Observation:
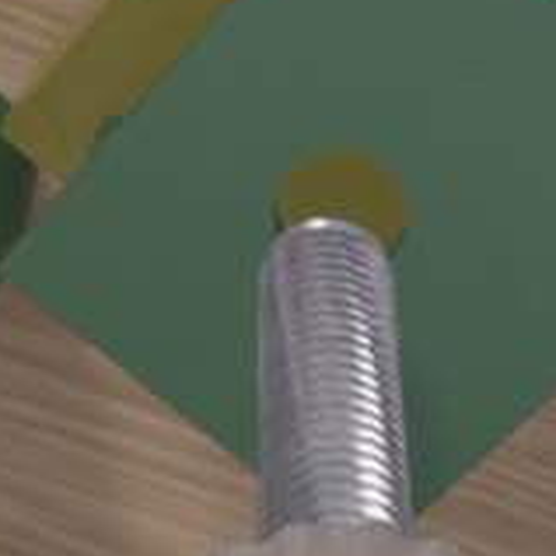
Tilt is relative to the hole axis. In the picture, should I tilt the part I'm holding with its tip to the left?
No
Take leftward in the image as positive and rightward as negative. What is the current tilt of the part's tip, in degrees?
5°
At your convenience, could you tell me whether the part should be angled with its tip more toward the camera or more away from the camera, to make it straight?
Away
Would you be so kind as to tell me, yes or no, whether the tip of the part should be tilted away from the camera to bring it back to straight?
Yes
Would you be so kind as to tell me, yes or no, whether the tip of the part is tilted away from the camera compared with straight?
No
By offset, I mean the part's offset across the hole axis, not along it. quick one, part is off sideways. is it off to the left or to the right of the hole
to the left
